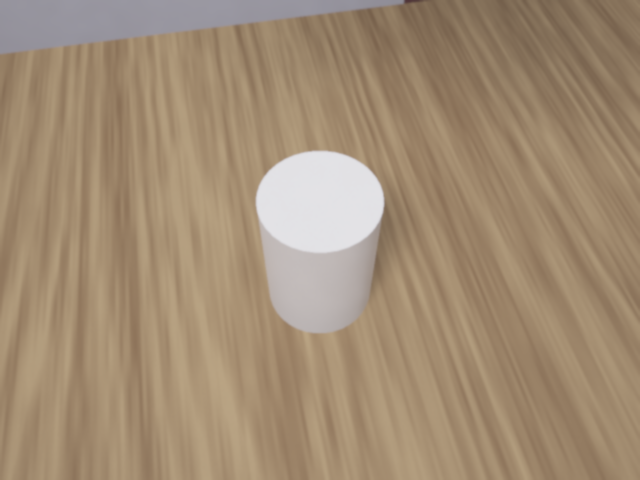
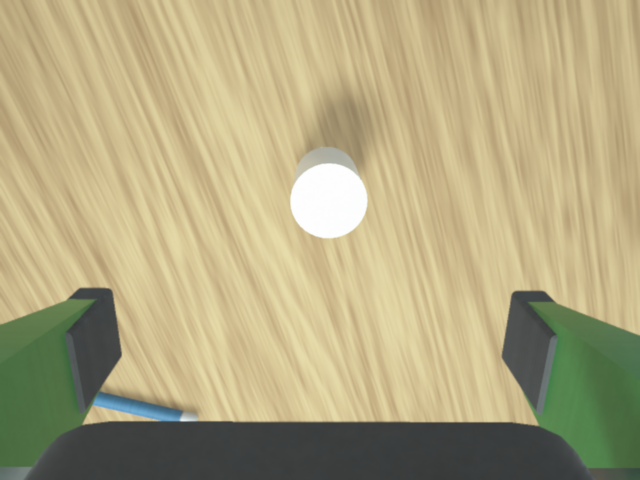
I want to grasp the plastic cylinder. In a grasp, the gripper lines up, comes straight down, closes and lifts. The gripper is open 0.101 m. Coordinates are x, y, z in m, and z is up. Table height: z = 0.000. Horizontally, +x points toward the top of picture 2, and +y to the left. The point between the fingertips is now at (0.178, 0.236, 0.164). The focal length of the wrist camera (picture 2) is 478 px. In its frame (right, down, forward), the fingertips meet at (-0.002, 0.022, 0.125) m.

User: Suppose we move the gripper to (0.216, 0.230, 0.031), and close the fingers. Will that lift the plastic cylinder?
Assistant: No.
